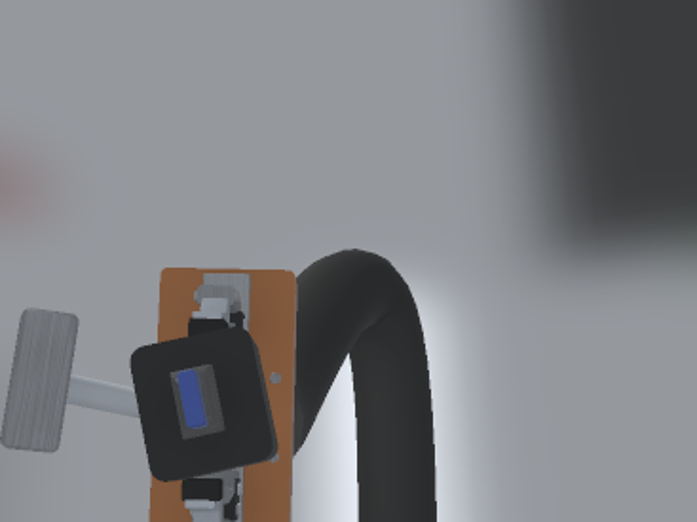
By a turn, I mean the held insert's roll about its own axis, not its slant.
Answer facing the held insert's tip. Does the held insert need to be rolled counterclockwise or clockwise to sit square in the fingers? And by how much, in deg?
13° clockwise
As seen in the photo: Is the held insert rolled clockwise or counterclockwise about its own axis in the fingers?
counterclockwise
